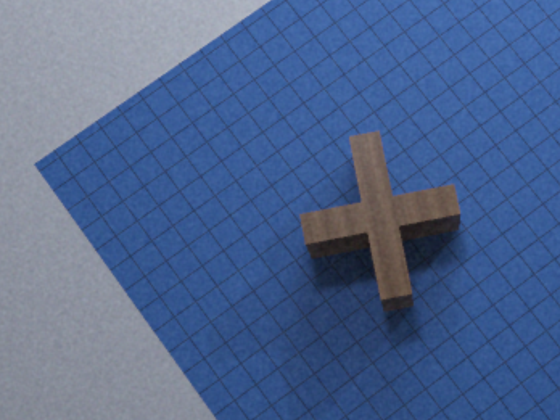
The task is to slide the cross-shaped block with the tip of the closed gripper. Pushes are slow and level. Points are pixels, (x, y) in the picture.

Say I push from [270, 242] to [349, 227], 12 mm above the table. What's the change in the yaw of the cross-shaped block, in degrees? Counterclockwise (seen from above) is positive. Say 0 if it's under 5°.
0
